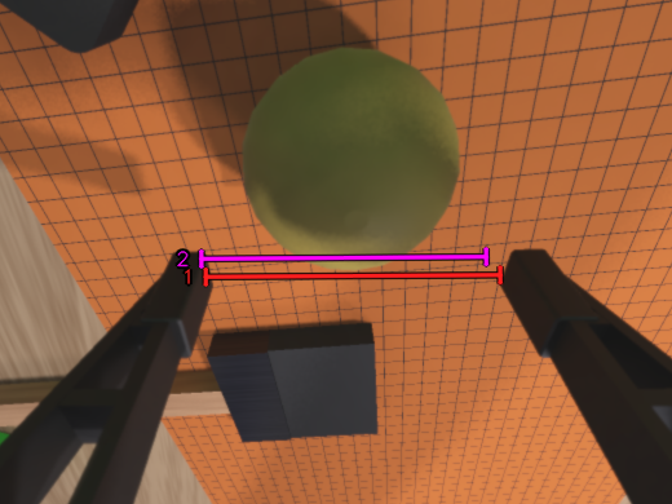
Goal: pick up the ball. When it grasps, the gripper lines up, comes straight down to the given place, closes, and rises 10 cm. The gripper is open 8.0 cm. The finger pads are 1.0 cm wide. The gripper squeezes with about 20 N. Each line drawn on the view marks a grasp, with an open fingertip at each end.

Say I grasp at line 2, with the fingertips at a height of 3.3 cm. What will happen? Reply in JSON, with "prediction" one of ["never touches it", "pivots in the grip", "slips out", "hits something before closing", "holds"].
{"prediction": "slips out"}
